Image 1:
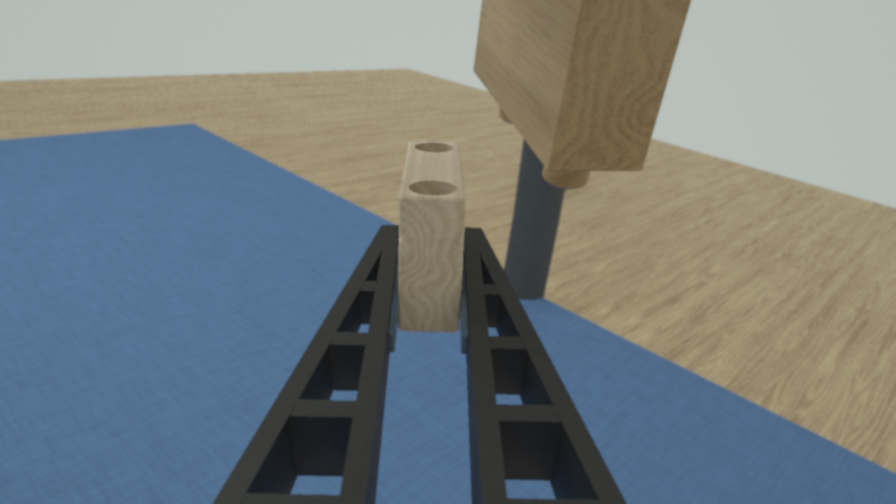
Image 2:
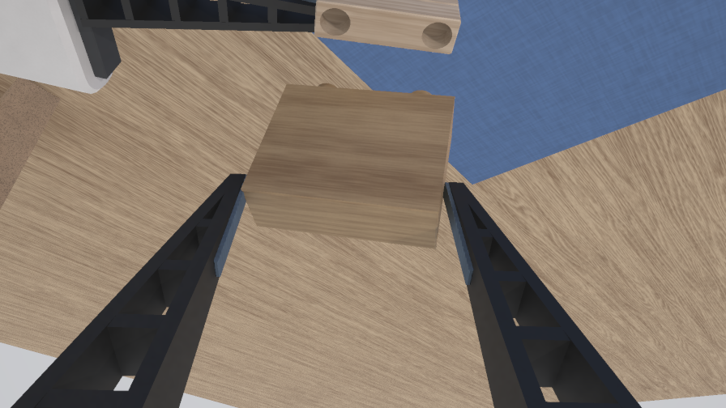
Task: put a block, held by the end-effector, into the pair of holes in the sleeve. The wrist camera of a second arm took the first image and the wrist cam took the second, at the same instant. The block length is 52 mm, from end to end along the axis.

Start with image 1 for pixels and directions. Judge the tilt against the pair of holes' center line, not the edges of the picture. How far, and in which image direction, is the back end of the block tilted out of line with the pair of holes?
4° to the right
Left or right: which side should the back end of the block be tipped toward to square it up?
Left
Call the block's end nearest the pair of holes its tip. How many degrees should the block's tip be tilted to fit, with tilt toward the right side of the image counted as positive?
4°
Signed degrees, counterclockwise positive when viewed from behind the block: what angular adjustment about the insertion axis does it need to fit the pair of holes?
-12
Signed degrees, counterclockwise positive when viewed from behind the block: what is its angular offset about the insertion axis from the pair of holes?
+12
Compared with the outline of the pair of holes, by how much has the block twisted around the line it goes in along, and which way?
Anticlockwise, 12°.
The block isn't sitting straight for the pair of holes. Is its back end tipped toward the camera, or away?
Toward
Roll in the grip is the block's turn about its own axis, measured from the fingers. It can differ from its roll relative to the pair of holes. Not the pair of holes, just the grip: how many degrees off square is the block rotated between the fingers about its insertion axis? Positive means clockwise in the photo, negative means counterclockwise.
-7°
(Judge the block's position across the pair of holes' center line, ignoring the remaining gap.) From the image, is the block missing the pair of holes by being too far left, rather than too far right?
No
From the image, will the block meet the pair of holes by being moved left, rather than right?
Yes
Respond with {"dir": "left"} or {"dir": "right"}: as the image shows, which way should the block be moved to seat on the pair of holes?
{"dir": "left"}
